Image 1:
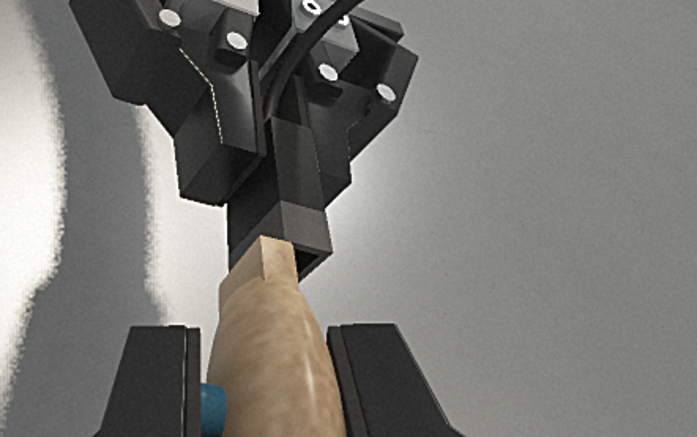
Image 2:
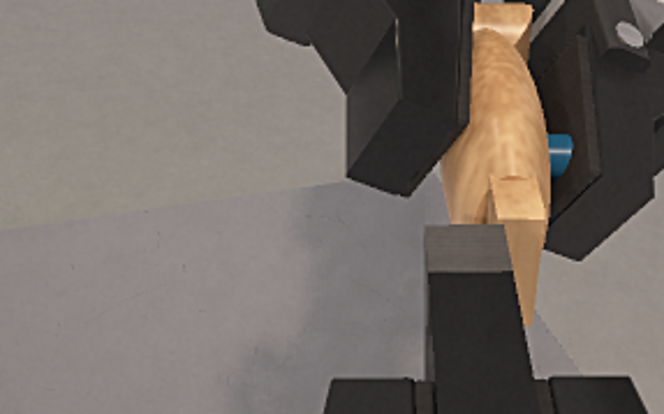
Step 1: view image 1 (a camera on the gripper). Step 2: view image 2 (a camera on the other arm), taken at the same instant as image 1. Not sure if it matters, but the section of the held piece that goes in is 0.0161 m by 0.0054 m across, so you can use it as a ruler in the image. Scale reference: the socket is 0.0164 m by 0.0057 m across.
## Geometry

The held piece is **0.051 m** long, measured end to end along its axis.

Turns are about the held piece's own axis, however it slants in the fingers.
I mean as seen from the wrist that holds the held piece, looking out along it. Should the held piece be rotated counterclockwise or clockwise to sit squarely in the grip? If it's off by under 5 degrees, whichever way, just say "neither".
Counterclockwise
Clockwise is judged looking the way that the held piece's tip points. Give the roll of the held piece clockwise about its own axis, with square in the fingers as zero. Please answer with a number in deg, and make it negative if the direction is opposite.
22
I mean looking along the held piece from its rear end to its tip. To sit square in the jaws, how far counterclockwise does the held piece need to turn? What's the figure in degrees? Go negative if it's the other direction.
22
